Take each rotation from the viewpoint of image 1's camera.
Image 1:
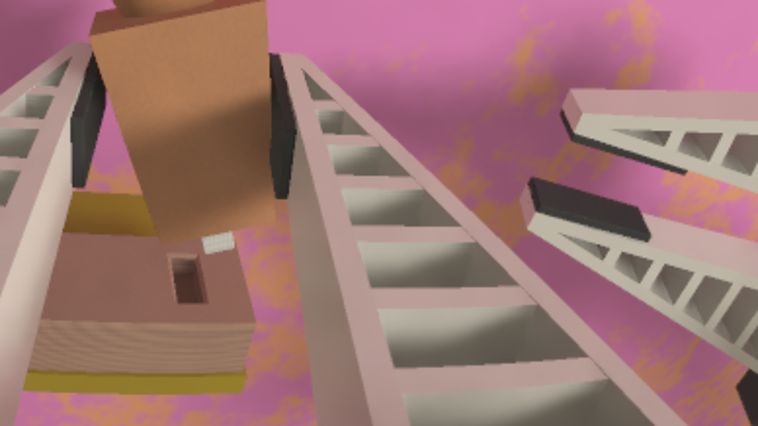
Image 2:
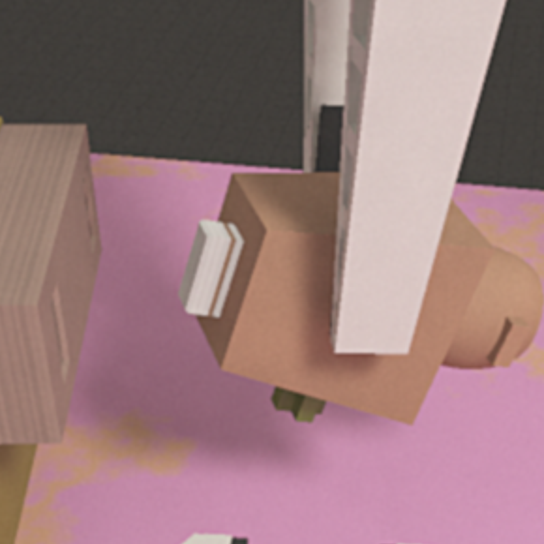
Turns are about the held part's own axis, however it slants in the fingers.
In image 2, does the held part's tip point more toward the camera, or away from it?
toward

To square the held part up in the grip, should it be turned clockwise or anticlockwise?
clockwise

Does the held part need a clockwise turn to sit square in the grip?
yes
